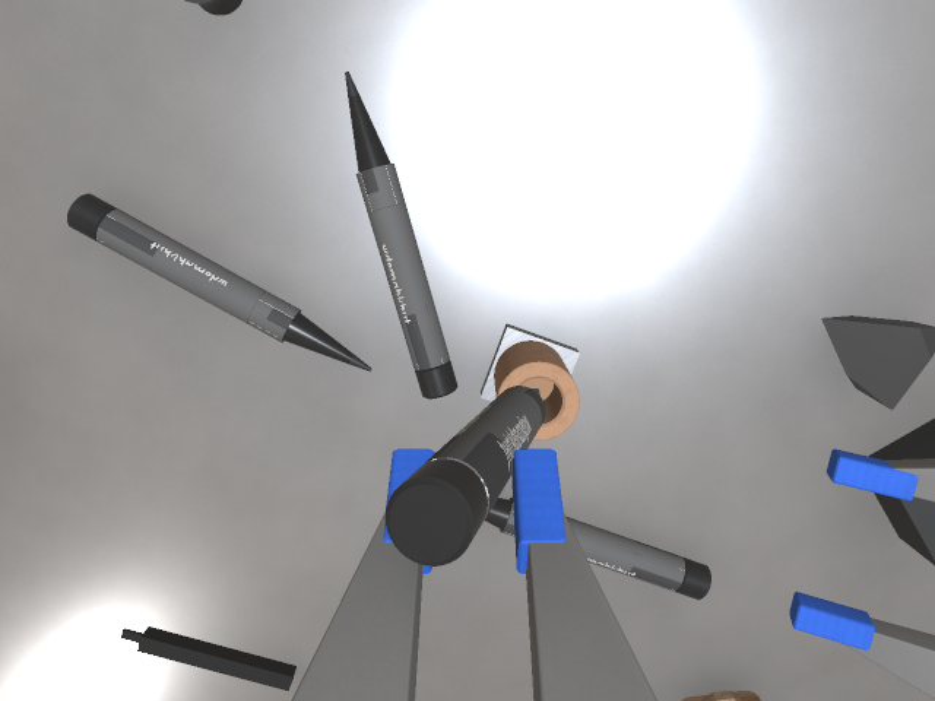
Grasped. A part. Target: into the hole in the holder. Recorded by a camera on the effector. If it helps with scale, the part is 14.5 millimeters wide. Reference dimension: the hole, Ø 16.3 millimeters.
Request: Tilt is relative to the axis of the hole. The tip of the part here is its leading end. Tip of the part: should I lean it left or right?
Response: Left.
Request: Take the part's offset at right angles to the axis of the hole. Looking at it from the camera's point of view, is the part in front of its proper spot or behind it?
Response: front
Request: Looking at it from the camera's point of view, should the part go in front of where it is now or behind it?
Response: behind
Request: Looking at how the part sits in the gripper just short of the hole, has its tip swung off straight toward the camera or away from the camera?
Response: Its tip has swung 10° away from the camera.
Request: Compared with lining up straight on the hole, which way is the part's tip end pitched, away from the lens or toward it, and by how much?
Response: Away from the lens, 10°
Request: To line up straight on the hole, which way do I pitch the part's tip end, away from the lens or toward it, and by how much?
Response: Toward the lens, 10°
